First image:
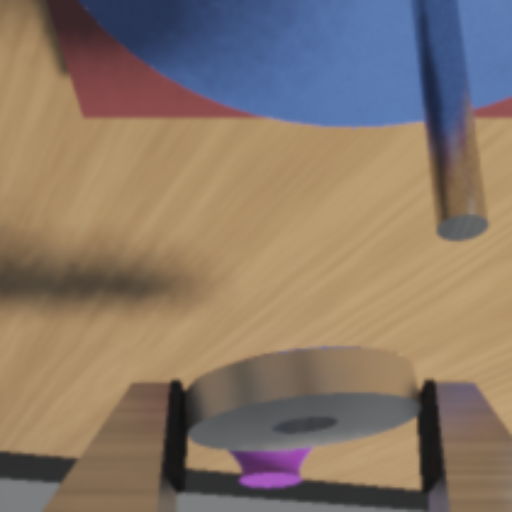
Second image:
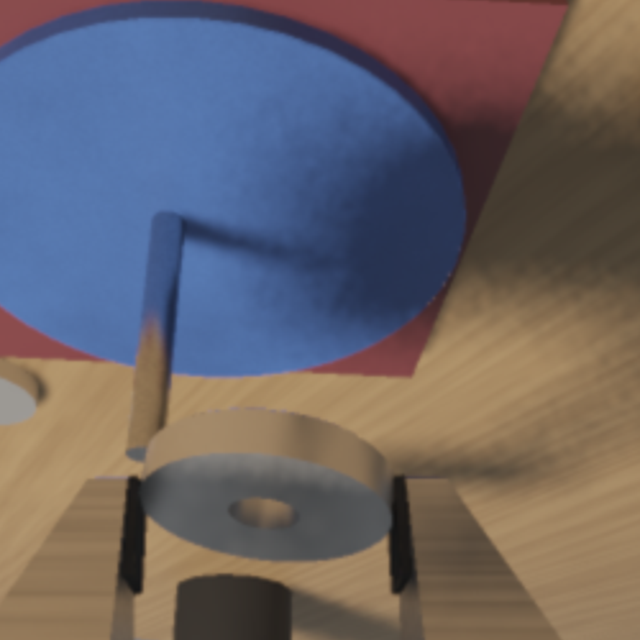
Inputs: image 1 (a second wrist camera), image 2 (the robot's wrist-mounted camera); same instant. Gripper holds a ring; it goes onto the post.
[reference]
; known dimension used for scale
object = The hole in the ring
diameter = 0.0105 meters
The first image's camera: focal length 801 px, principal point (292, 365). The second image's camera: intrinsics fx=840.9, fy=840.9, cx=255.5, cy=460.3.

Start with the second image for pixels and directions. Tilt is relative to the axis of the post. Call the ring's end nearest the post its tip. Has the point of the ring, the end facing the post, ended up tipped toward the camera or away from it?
Away from it

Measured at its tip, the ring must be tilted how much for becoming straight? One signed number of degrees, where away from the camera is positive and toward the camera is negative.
-3.4°

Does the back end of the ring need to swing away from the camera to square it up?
Yes

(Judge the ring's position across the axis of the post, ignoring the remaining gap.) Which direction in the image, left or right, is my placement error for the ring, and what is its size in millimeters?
Right, 20 mm

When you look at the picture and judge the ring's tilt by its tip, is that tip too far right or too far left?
The tip is too far right.

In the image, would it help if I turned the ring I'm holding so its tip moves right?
No

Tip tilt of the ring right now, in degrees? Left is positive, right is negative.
-4.9°

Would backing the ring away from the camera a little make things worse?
No

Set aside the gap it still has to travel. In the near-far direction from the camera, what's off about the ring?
It's too near the camera.

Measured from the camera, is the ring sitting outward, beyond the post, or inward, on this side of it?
Inward
